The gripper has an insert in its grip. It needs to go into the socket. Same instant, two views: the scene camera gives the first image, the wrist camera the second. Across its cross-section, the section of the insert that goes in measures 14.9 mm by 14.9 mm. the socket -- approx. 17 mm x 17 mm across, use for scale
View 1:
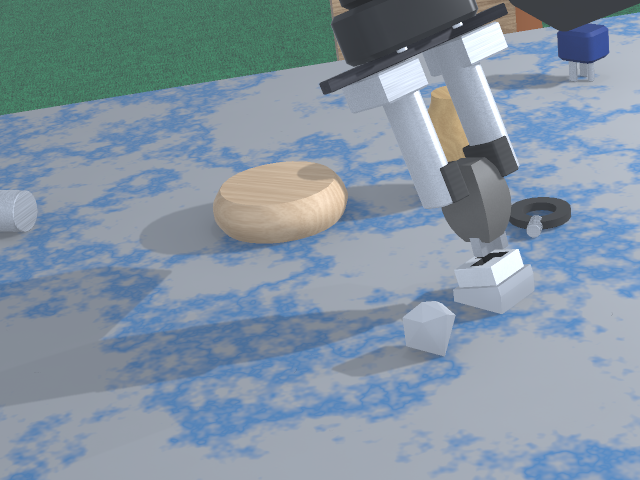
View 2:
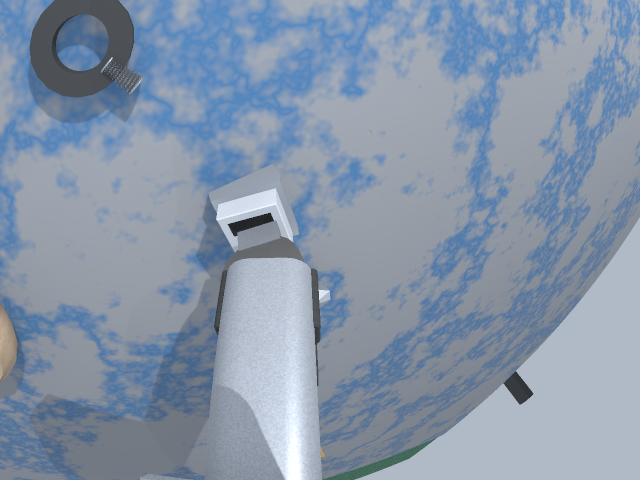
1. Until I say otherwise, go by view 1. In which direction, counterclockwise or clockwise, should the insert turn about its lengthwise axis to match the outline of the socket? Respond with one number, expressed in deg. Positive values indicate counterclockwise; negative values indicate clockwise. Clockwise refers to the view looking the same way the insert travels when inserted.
1
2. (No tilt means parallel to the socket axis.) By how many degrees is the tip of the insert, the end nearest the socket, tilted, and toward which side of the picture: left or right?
4° to the left
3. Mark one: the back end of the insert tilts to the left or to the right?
right
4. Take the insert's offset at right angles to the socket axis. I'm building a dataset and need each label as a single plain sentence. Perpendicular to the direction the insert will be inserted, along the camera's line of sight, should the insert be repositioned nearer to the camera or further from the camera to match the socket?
It should be repositioned further from the camera.
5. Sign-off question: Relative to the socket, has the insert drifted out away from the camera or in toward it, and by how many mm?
In toward the camera, 1.7 mm
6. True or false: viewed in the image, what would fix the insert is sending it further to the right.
False
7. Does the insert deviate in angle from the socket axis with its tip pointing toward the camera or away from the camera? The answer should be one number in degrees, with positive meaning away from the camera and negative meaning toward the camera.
4
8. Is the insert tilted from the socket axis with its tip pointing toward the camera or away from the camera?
away
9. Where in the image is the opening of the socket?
[486, 259]
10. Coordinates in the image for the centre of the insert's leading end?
[487, 251]
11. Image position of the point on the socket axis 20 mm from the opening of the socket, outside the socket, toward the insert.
[473, 221]
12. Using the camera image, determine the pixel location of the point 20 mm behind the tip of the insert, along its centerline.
[478, 213]
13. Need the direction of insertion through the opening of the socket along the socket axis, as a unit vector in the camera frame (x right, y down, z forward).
[0.32, 0.92, 0.21]
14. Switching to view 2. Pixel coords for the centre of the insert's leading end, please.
[262, 239]
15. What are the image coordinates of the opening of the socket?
[256, 234]
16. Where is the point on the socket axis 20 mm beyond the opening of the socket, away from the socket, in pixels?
[256, 274]
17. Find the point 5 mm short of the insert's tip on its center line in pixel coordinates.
[264, 249]
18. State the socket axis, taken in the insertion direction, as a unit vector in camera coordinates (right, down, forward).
[-0.12, -0.69, 0.72]
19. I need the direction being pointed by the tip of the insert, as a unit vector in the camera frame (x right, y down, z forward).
[-0.22, -0.66, 0.72]
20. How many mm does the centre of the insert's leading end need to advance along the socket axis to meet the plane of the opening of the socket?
4.0 mm
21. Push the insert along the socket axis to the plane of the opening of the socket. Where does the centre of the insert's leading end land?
[262, 232]
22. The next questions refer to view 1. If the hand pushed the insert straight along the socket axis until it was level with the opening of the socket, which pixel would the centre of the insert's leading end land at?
[490, 258]
